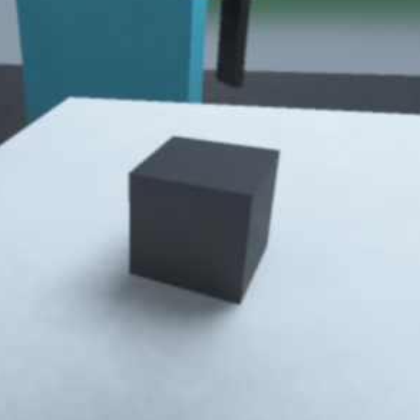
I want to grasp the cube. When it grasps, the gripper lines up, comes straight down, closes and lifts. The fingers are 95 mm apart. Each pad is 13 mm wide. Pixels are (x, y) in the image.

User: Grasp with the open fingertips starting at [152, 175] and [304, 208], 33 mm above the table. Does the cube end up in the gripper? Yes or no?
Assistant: Yes
